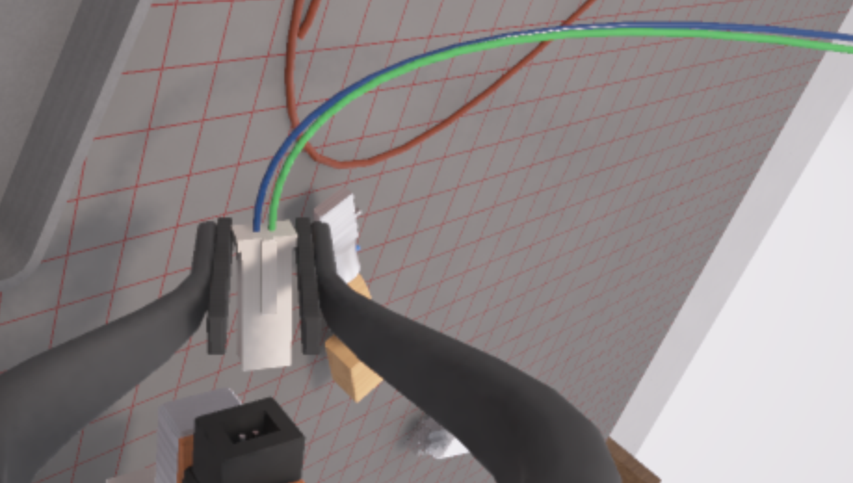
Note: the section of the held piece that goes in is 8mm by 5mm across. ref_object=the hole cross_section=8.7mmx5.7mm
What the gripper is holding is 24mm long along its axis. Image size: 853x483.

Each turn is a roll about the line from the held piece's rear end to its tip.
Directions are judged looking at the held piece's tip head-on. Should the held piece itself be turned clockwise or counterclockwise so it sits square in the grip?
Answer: Counterclockwise

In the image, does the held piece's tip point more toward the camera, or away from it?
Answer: Away

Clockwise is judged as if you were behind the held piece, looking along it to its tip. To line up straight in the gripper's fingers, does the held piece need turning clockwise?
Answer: Yes

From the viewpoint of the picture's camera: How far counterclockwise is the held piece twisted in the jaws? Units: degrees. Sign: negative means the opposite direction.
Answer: +12
